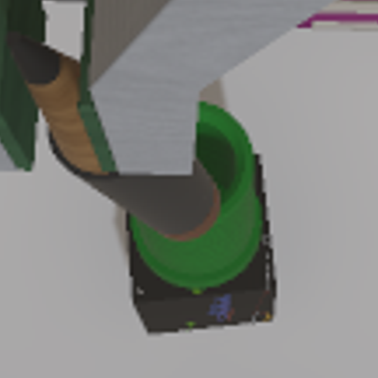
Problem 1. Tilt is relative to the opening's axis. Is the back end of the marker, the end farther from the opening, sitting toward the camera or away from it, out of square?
Toward the camera
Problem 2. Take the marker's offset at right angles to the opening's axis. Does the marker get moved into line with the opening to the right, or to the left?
right
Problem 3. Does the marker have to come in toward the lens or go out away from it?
out
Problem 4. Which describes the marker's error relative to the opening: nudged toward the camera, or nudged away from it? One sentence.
It's nudged toward the camera.
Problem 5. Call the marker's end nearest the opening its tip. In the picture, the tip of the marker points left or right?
right
